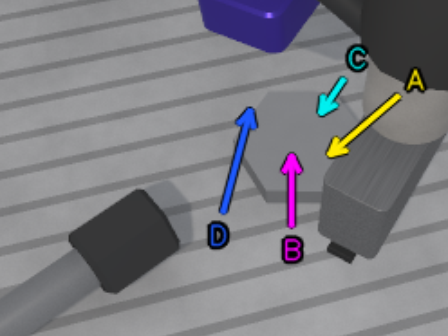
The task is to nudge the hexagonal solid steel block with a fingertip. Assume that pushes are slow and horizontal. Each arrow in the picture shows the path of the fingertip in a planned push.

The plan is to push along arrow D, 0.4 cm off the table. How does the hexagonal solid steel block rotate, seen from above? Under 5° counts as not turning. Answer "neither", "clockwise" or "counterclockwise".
clockwise
